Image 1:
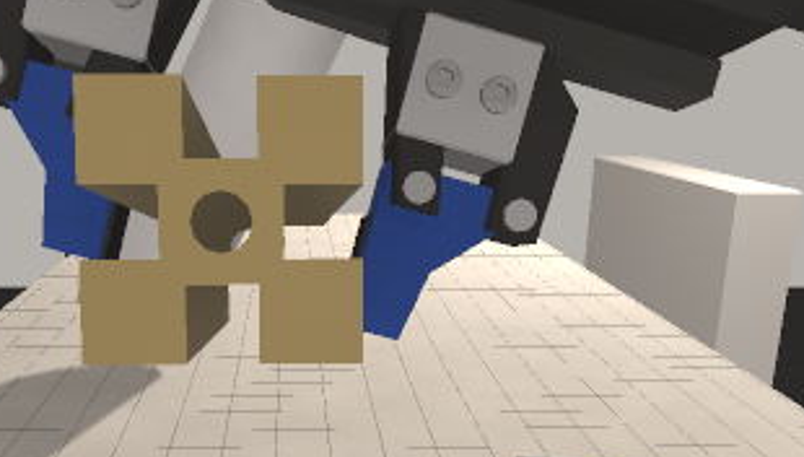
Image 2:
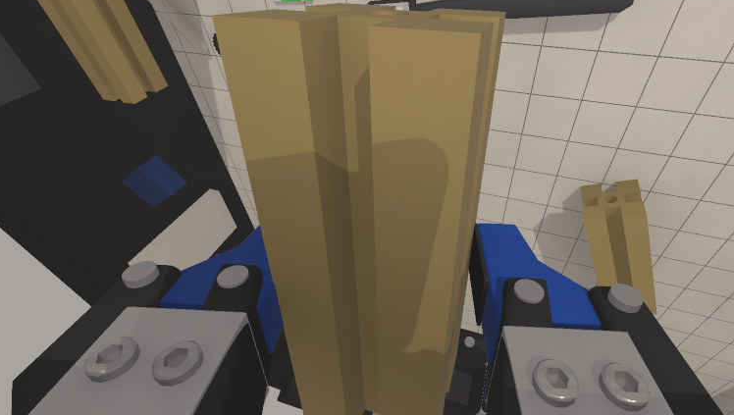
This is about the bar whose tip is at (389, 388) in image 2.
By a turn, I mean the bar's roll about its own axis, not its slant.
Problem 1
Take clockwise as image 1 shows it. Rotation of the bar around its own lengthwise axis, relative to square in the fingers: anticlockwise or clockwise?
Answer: anticlockwise
